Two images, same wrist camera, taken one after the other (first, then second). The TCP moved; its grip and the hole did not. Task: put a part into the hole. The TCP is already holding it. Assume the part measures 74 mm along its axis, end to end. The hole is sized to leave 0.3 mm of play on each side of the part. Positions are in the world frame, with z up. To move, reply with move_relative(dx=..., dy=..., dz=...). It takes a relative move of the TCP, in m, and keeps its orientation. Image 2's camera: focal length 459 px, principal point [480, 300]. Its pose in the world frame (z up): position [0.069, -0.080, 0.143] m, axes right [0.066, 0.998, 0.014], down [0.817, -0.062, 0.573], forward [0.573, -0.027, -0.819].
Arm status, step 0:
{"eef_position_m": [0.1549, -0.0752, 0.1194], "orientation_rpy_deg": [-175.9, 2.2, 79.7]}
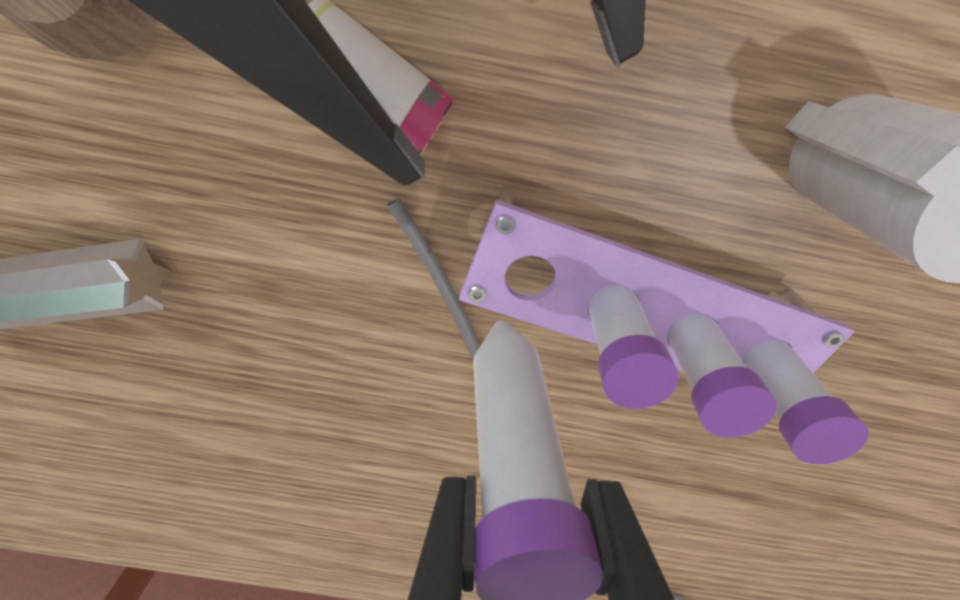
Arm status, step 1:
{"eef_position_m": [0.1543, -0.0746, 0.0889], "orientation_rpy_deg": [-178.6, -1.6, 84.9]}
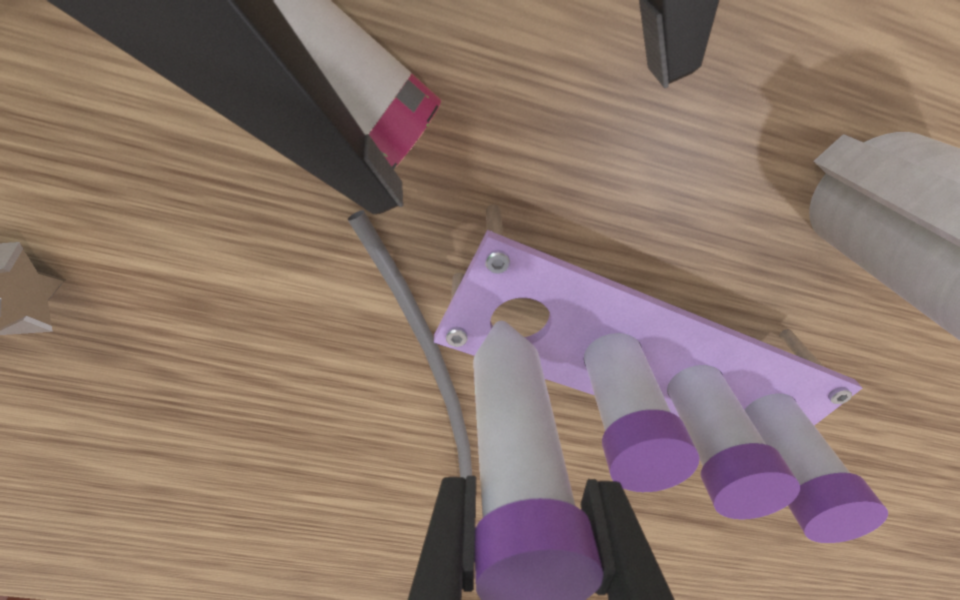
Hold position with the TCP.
move_relative(dx=0.0000, dy=0.0000, dz=0.0000)

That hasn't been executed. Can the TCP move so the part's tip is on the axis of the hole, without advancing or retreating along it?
move_relative(dx=-0.0009, dy=0.0061, dz=0.0000)

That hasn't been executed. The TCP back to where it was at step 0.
move_relative(dx=0.0006, dy=-0.0006, dz=0.0305)
